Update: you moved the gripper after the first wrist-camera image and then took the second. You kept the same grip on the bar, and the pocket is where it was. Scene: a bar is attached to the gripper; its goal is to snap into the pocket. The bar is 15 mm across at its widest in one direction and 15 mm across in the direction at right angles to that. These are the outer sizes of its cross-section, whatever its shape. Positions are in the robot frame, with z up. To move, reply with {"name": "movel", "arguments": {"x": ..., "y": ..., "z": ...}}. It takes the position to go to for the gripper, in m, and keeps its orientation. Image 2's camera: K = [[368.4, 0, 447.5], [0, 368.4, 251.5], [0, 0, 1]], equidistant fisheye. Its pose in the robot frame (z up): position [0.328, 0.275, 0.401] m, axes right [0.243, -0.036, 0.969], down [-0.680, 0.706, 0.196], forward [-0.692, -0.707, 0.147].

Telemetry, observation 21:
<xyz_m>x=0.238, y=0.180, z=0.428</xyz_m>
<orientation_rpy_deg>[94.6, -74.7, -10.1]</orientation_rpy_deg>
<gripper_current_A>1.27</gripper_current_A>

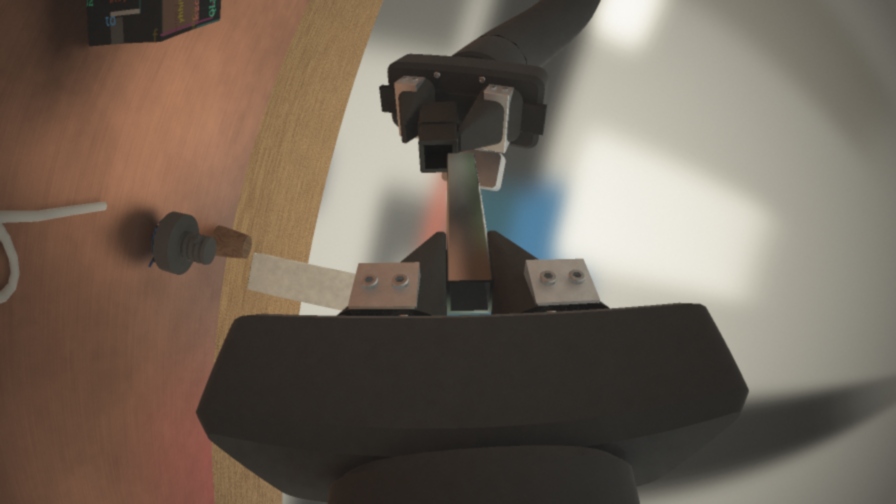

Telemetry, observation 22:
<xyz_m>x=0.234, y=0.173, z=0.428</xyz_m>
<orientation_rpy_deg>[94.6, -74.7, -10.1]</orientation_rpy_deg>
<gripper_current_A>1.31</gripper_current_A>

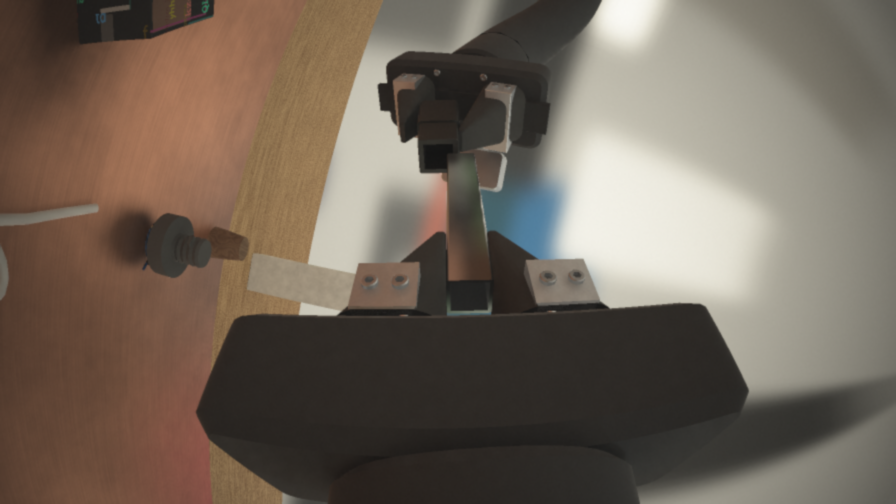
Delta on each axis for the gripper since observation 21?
x=-0.004, y=-0.007, z=0.000
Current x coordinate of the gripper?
0.234 m
